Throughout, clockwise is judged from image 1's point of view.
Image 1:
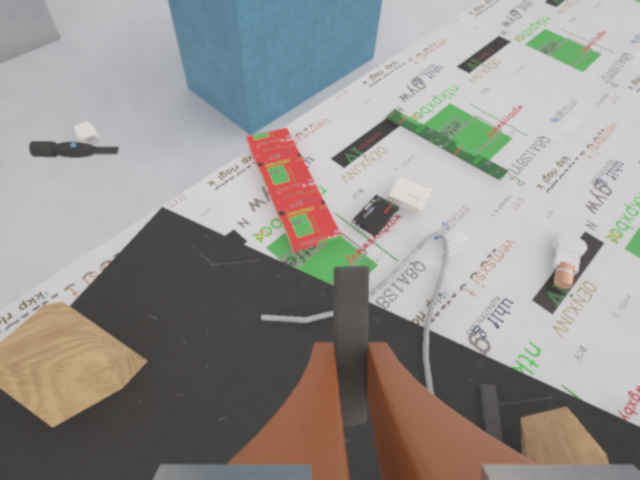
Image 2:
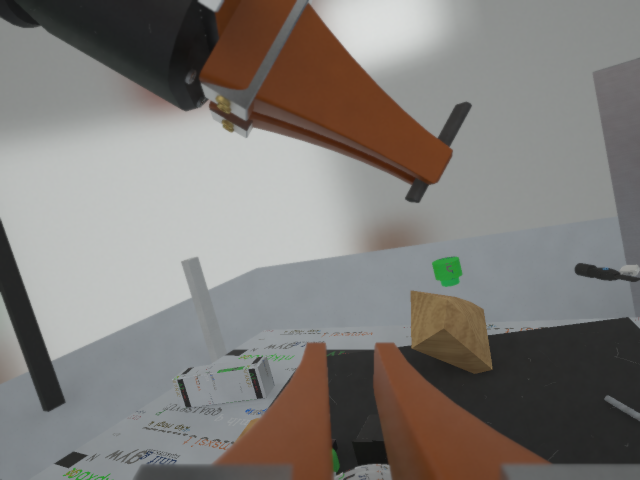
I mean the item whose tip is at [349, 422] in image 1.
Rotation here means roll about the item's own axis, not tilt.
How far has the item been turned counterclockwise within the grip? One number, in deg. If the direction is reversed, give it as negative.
8
